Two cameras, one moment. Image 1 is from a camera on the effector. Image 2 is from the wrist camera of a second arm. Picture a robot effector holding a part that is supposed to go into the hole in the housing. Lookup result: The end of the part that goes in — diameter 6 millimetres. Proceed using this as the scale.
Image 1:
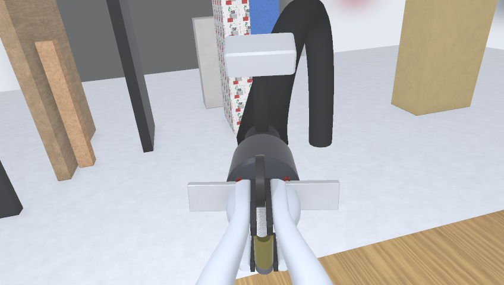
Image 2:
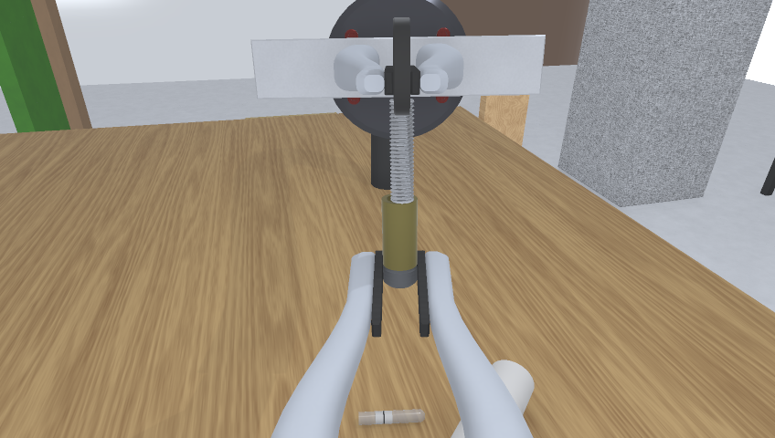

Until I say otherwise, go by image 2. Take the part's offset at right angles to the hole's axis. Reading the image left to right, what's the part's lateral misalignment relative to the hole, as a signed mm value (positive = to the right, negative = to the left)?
+1 mm
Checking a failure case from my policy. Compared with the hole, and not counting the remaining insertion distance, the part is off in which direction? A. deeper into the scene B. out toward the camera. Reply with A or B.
B
